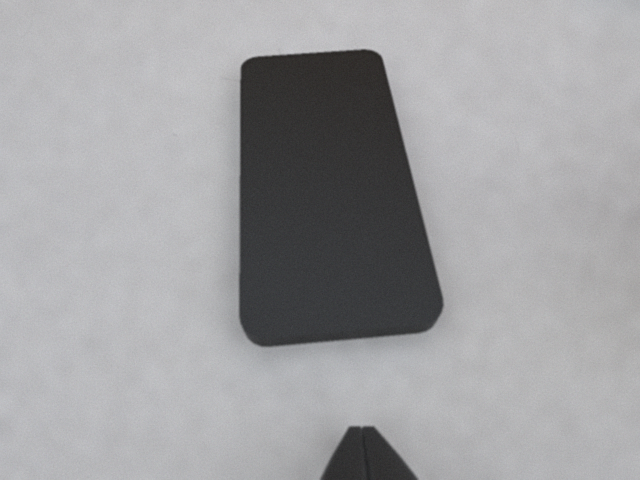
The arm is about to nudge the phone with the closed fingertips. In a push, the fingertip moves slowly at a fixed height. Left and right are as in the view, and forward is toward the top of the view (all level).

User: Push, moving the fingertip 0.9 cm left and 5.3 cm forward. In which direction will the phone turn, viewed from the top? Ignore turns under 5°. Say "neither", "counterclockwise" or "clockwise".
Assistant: neither

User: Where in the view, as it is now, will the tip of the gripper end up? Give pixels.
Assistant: (328, 275)

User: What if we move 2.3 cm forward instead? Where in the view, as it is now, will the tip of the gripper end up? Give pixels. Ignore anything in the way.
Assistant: (357, 360)
